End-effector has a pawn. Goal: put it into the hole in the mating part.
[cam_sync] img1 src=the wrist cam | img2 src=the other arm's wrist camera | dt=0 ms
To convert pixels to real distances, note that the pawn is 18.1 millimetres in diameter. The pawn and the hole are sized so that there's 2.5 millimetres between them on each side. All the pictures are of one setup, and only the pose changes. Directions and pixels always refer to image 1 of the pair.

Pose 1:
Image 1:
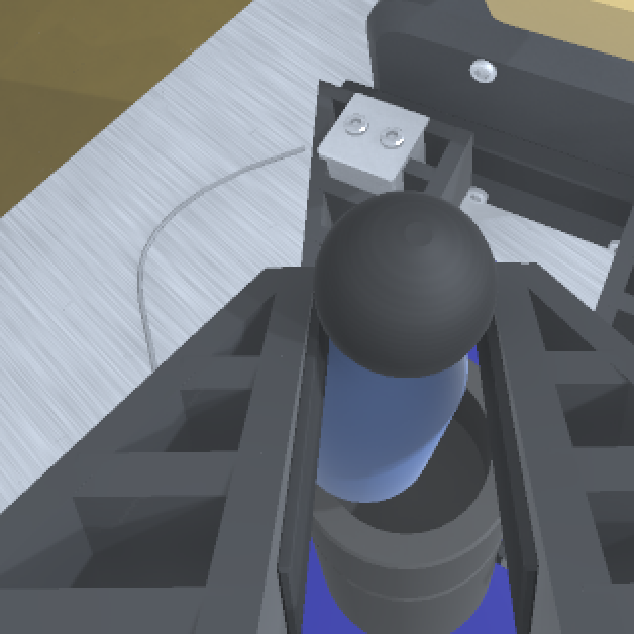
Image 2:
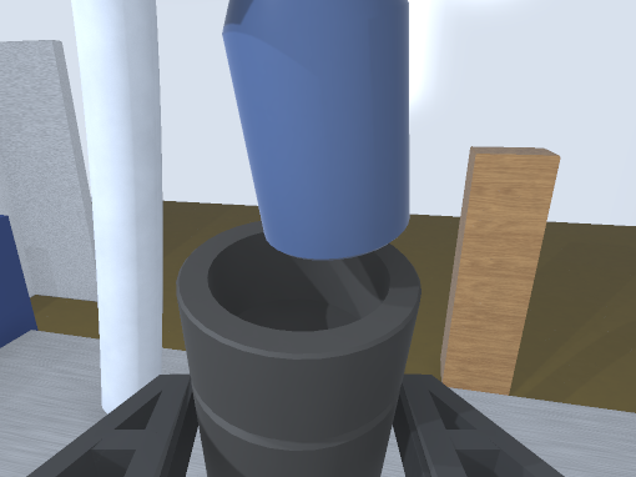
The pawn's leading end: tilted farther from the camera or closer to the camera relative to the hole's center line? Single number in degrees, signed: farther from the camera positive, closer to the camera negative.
6
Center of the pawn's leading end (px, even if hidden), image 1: [363, 428]
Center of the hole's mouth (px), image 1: [405, 441]

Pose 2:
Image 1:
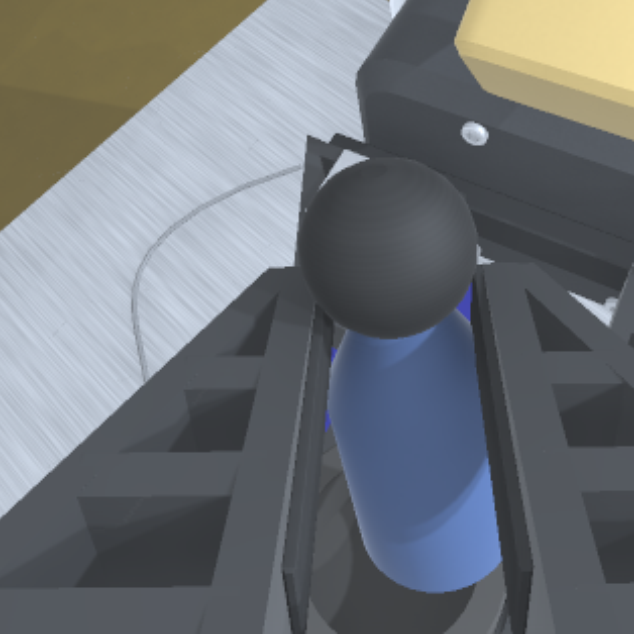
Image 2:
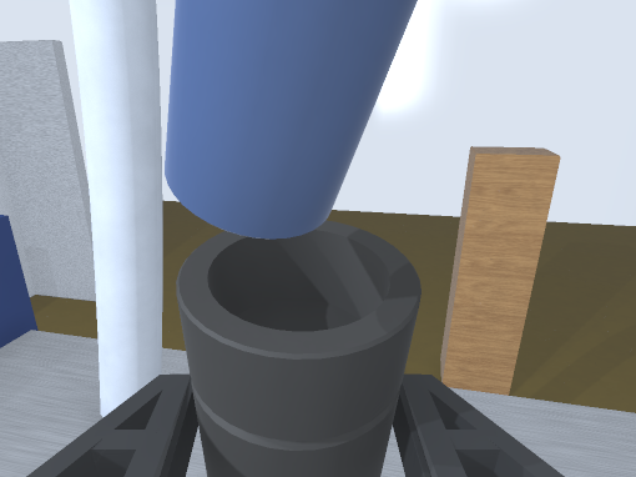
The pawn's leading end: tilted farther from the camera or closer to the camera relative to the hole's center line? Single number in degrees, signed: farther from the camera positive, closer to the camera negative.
-17
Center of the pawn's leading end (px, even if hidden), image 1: [438, 516]
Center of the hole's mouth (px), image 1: [390, 546]

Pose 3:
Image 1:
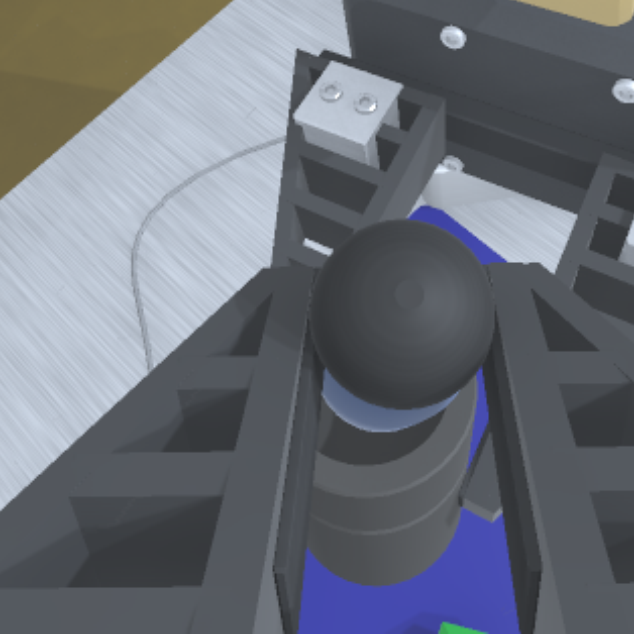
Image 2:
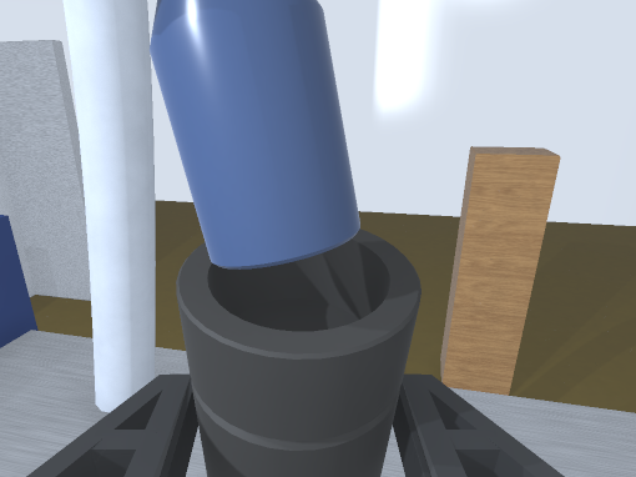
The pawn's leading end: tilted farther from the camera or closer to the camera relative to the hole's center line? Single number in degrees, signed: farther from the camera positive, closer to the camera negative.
21
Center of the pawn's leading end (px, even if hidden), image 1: [381, 361]
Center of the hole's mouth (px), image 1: [367, 381]
